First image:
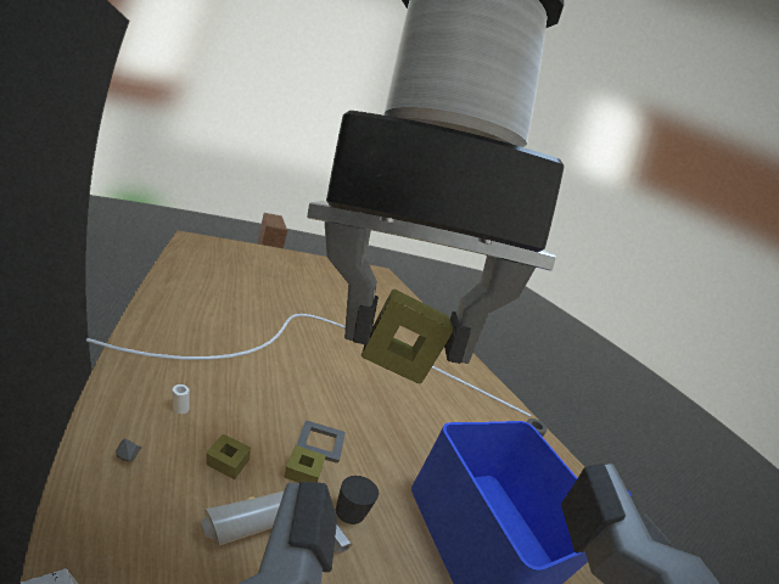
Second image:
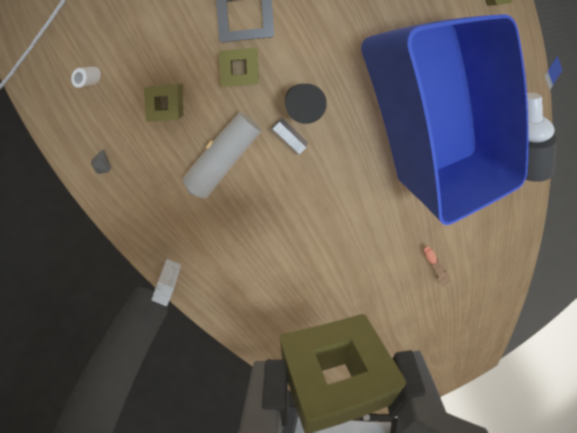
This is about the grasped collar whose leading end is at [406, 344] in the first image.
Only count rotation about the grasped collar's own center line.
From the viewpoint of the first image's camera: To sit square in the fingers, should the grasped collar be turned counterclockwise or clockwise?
counterclockwise
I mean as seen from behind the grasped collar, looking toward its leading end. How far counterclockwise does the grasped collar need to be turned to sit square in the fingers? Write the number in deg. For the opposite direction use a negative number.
-15
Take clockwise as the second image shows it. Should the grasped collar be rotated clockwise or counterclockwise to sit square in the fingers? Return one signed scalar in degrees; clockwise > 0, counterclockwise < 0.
15
